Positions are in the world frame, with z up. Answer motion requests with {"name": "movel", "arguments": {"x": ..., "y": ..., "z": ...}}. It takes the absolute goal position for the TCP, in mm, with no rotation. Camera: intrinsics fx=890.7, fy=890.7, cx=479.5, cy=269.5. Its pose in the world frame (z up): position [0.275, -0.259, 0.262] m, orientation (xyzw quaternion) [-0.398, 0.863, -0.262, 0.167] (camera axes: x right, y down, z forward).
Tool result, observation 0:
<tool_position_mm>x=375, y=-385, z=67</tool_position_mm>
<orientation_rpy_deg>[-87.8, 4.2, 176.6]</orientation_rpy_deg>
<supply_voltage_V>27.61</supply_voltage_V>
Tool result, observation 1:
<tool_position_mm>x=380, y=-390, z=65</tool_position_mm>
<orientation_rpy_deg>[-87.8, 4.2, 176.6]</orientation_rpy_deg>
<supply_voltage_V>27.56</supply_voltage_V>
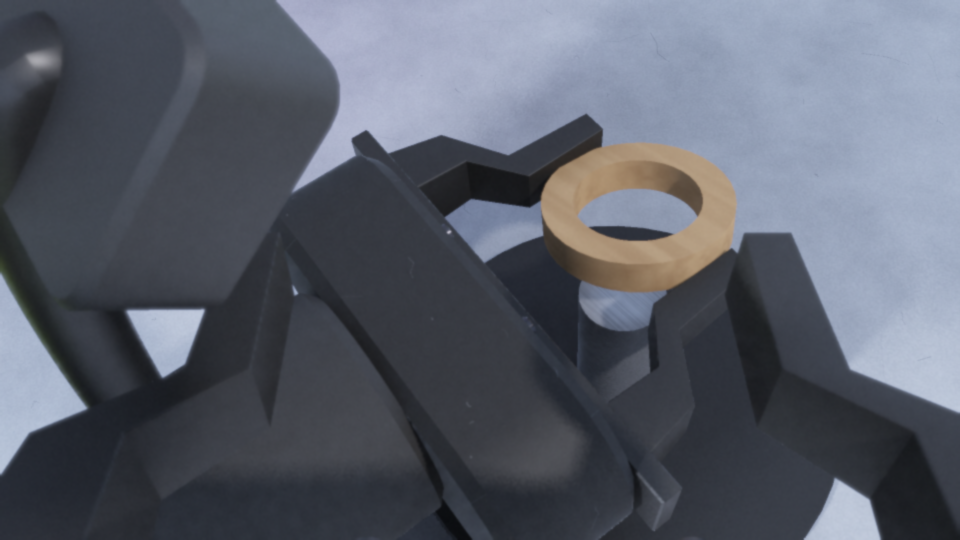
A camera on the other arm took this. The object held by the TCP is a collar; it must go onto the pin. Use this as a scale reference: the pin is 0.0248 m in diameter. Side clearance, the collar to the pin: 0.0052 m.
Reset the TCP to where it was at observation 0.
{"name": "movel", "arguments": {"x": 375, "y": -385, "z": 67}}
